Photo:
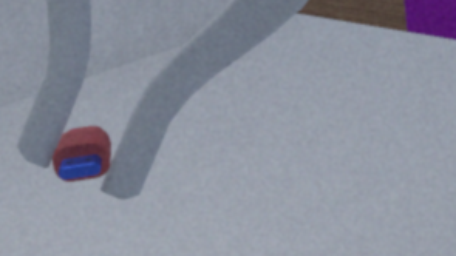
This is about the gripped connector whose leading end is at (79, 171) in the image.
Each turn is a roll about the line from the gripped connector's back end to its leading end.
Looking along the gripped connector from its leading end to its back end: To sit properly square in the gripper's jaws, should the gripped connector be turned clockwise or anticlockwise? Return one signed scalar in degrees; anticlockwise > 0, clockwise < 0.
-31.4
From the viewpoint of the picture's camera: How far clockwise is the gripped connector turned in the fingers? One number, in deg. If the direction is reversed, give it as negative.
-31.4
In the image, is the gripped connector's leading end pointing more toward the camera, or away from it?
Toward
